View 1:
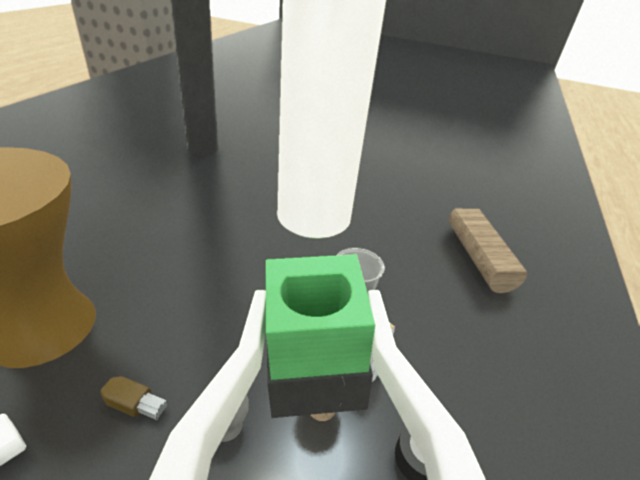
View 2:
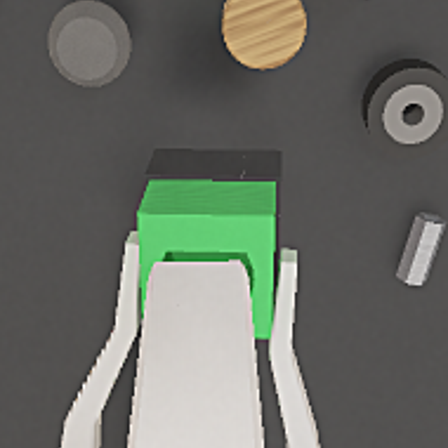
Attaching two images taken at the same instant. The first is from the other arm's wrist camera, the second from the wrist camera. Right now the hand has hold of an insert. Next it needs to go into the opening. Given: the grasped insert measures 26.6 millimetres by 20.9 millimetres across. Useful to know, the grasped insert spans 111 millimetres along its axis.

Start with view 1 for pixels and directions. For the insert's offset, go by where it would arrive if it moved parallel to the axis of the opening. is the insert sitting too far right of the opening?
no
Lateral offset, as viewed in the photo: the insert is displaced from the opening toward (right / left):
Left
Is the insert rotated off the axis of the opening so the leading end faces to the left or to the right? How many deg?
left, 4°
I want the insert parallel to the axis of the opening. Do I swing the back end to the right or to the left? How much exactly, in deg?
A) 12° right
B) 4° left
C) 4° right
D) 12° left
B
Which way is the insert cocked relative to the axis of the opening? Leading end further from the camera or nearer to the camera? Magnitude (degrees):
nearer, 1°
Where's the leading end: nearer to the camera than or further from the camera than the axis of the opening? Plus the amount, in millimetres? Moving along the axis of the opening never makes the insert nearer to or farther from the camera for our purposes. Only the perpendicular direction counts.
further, 10.1 mm
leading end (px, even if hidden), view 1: (313, 217)
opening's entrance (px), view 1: (316, 289)
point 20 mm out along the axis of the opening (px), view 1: (316, 249)
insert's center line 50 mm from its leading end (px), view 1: (327, 76)
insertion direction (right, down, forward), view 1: [-0.01, 0.78, 0.63]
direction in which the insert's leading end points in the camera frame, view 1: [-0.08, 0.79, 0.61]
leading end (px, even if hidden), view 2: (198, 286)
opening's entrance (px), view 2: (206, 278)
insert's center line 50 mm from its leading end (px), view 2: (197, 384)
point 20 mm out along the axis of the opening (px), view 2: (201, 309)
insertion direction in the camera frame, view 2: [0.07, -0.52, 0.85]
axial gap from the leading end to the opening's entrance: 26.6 mm
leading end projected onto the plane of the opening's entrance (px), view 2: (205, 246)
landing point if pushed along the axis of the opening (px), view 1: (313, 271)
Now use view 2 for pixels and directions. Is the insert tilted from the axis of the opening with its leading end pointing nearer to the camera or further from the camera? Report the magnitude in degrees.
further, 1°
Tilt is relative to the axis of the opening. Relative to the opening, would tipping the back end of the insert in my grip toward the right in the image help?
No
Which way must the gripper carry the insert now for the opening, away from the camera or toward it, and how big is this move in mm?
Away from the camera, 10.0 mm.
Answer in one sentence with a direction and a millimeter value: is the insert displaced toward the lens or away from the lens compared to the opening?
It is displaced 10.0 mm toward the lens.
